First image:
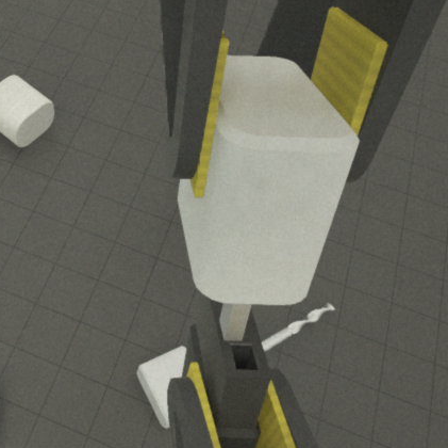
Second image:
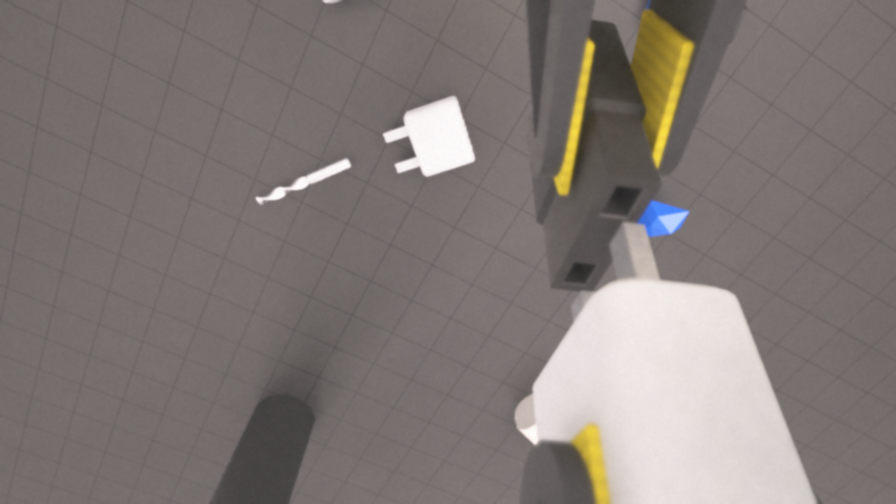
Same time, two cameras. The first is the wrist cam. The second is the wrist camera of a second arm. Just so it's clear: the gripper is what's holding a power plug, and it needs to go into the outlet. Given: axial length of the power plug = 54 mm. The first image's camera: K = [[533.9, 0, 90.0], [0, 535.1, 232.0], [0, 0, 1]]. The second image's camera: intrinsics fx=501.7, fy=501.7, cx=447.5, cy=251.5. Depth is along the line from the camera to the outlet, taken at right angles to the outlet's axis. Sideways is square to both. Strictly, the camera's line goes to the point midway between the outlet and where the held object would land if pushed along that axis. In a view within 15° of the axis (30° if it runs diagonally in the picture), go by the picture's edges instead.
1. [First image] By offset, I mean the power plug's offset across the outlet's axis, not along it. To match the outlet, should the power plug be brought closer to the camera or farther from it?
Closer

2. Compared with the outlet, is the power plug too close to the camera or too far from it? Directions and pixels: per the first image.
Too far

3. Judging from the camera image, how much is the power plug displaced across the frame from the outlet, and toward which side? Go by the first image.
4 mm toward the left

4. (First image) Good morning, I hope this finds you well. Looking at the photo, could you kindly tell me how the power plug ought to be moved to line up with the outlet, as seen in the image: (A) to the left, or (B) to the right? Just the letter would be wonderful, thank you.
B
